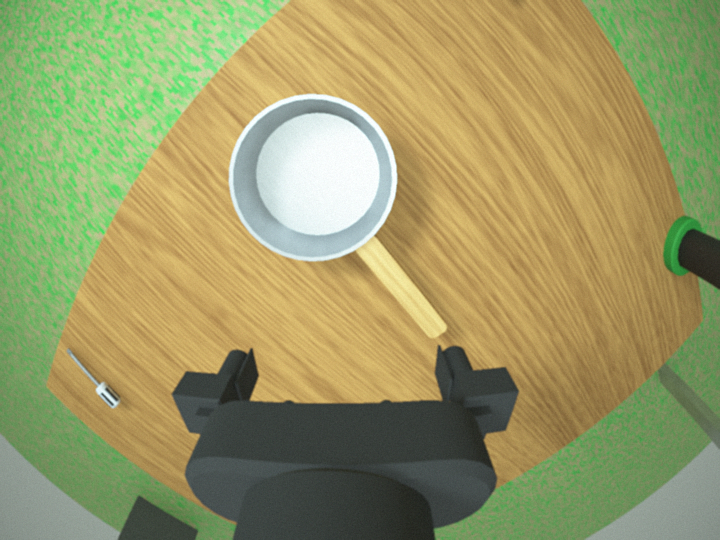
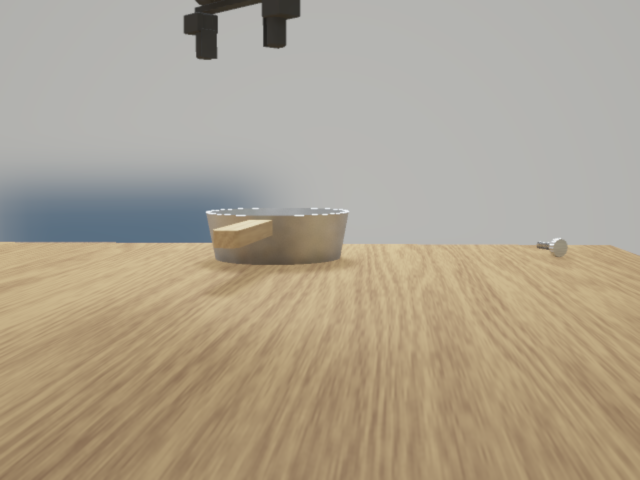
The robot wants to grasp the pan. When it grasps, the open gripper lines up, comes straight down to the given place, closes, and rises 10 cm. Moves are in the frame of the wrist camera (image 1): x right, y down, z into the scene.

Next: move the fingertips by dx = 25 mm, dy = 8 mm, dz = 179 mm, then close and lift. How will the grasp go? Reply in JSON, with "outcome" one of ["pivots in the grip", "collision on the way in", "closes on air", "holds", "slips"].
{"outcome": "collision on the way in"}

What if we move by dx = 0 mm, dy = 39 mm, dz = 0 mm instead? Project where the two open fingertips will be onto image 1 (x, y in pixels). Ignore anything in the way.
[261, 430] and [431, 429]

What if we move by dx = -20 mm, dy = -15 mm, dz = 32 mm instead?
[240, 323] and [391, 321]
